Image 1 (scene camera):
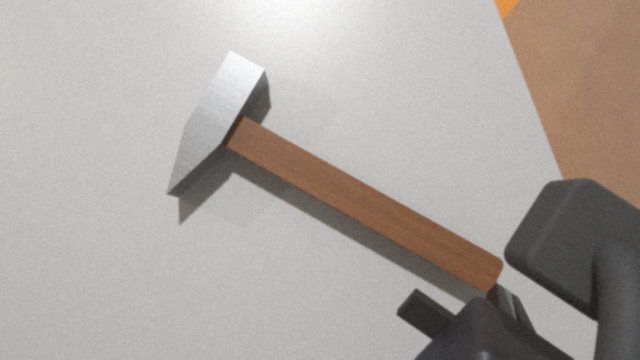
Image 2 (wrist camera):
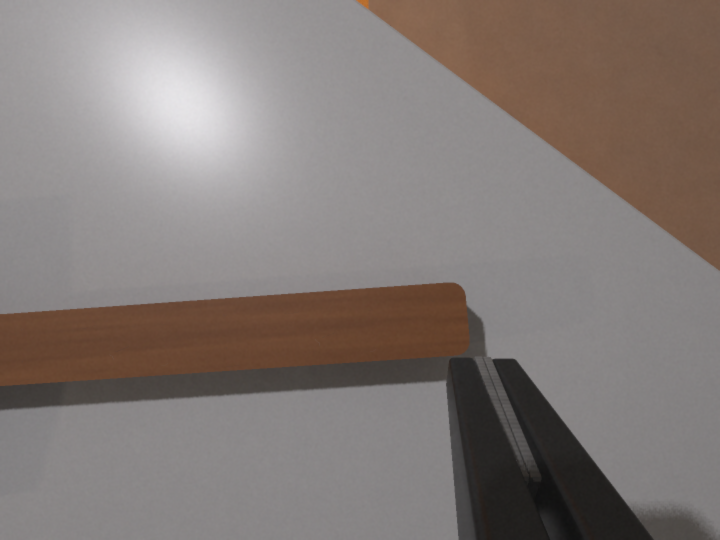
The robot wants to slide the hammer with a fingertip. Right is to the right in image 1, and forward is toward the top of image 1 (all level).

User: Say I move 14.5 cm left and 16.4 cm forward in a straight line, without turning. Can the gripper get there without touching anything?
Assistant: Yes.
